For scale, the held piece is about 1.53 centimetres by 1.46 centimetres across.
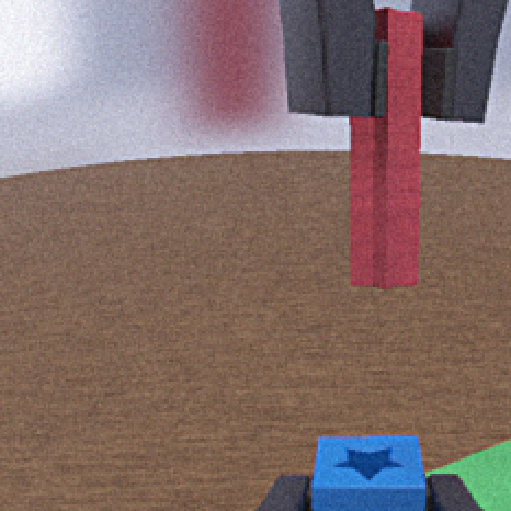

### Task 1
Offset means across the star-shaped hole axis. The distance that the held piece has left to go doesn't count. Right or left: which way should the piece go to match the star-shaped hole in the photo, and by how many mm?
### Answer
Left, 3.6 mm
